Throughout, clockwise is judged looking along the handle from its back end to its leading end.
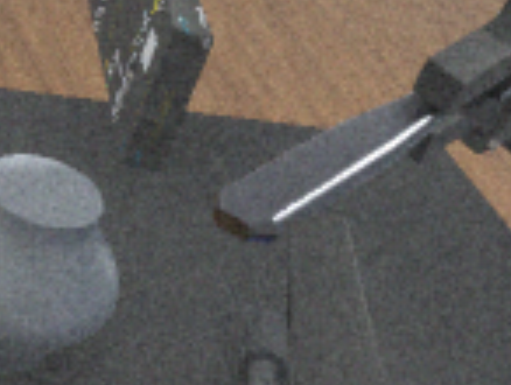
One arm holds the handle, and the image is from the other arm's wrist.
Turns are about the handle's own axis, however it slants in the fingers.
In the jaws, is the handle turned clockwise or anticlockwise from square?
clockwise
